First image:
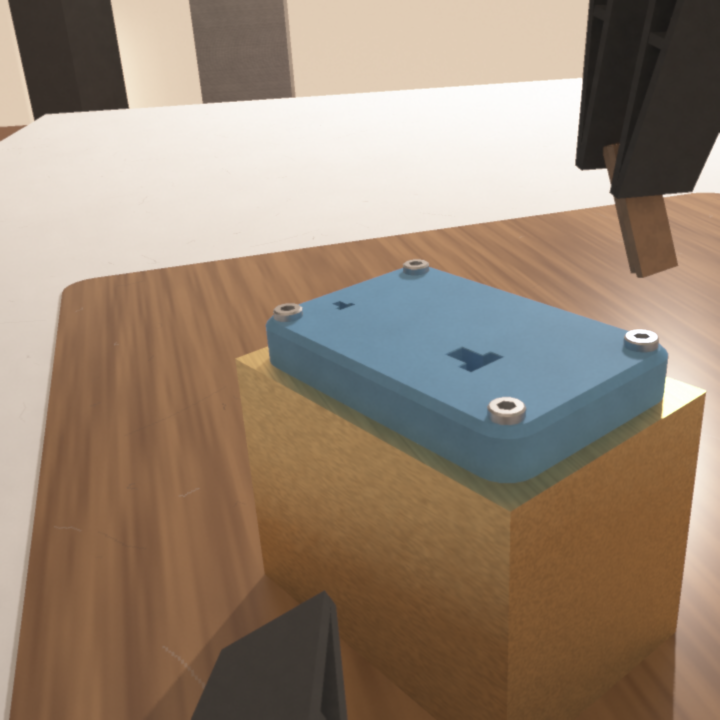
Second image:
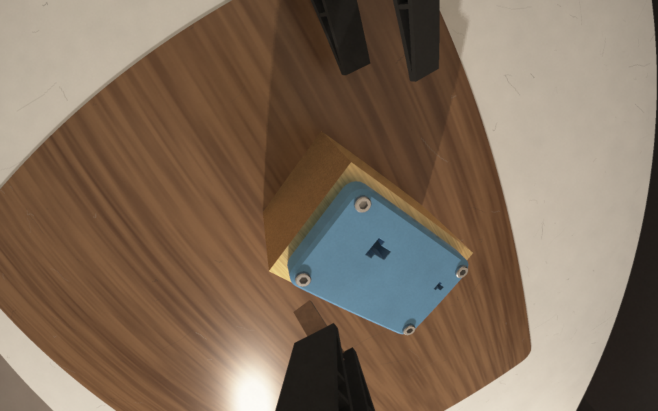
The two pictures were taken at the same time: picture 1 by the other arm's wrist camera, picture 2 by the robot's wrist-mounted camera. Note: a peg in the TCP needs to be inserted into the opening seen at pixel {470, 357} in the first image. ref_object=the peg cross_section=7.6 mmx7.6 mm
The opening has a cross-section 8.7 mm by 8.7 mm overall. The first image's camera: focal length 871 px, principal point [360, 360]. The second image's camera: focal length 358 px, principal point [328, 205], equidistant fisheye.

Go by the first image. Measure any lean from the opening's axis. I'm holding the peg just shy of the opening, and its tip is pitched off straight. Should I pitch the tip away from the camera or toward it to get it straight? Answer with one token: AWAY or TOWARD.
AWAY
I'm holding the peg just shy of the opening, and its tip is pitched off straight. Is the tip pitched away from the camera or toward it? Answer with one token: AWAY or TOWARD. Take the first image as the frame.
TOWARD
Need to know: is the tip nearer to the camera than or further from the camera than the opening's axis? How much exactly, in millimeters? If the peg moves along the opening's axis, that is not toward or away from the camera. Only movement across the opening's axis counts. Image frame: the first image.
further, 14.2 mm
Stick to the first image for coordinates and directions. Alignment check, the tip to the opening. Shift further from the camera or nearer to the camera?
nearer
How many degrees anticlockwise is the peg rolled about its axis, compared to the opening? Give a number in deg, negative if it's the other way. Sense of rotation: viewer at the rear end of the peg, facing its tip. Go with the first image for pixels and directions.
-22
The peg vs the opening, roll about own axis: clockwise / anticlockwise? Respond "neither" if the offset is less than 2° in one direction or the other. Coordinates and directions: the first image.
clockwise
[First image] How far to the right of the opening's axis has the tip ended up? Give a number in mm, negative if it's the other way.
32.5
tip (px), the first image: [649, 271]
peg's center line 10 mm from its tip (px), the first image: [637, 220]
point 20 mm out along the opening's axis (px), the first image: [469, 257]
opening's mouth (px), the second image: [379, 251]
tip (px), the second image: [306, 310]
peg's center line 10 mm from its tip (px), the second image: [317, 329]
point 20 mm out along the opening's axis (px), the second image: [398, 278]
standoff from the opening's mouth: 12.7 mm
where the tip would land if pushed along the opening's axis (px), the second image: [301, 290]
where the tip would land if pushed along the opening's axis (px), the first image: [643, 332]
